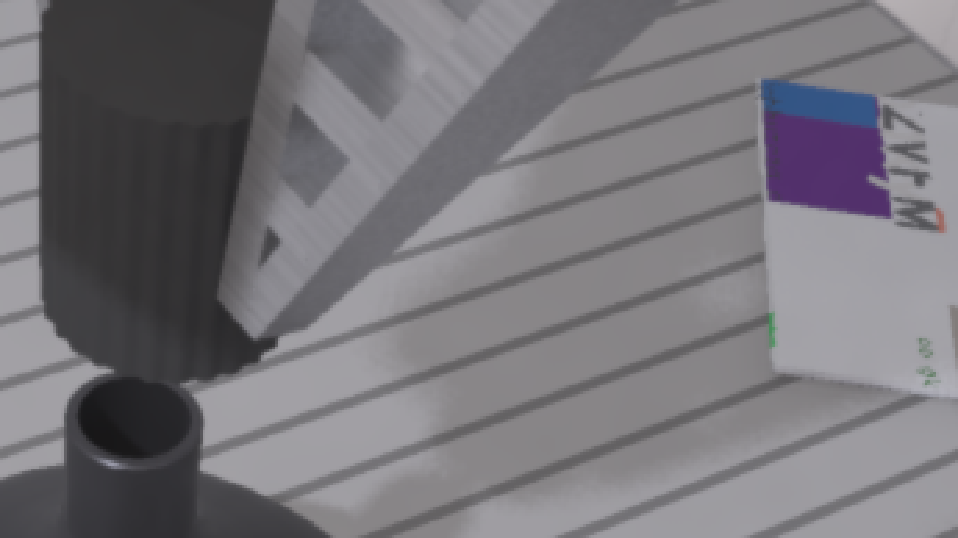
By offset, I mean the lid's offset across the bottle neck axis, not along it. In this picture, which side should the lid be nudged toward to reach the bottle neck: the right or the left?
It should be nudged toward the left.

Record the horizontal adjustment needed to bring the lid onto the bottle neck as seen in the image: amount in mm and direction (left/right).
2.0 mm left

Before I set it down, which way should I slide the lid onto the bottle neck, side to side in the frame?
Left

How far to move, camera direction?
1.2 mm away from the camera.

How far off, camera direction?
1.2 mm too close to the camera.

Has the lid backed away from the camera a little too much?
No
